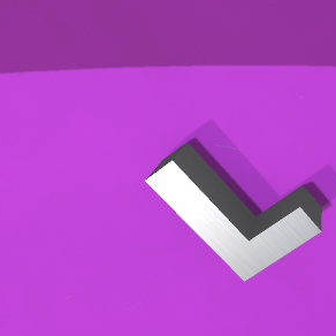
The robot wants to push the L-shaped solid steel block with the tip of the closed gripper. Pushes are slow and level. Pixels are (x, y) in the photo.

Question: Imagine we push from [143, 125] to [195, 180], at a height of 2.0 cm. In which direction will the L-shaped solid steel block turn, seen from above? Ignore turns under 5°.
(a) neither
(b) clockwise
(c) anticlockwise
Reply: a
